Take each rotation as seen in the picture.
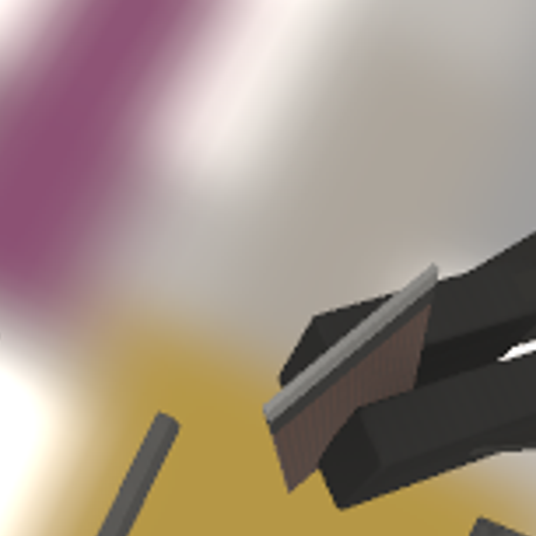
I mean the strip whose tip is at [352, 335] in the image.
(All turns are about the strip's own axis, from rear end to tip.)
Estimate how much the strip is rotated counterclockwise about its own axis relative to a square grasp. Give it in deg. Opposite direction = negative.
17
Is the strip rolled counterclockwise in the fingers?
Yes
